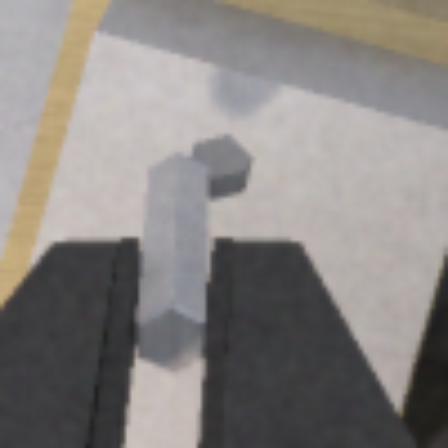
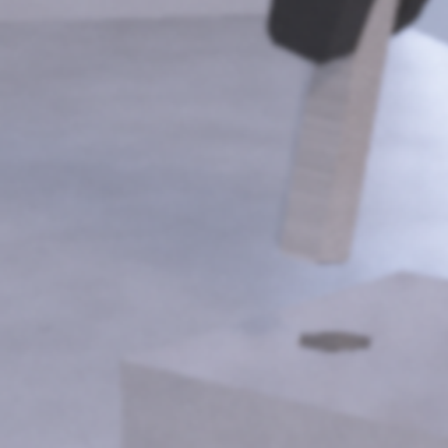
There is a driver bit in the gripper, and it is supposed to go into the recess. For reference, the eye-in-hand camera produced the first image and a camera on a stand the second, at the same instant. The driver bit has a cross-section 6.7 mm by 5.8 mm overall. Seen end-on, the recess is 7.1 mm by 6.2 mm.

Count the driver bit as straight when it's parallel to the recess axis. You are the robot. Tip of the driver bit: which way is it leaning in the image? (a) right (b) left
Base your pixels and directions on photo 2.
b
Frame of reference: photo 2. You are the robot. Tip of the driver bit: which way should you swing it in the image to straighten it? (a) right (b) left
a
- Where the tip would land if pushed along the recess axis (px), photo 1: [184, 159]
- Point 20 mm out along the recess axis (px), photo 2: [339, 106]
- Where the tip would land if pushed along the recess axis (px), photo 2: [309, 350]
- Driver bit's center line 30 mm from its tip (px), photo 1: [172, 335]
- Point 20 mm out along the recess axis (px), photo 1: [208, 228]
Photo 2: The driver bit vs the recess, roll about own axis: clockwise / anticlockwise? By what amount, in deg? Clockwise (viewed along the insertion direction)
Anticlockwise, 16°
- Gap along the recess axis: 0.0081 m
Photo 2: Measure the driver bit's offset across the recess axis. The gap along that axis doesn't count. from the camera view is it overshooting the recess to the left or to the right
to the left
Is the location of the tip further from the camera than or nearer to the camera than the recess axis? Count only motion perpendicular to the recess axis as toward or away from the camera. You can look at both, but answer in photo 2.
Nearer
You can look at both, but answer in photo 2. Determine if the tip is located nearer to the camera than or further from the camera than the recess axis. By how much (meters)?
Nearer, 0.0030 m
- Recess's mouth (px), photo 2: [334, 341]
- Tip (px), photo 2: [310, 255]
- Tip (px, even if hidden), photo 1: [178, 181]
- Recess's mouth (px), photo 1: [219, 167]
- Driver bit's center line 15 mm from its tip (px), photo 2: [342, 76]
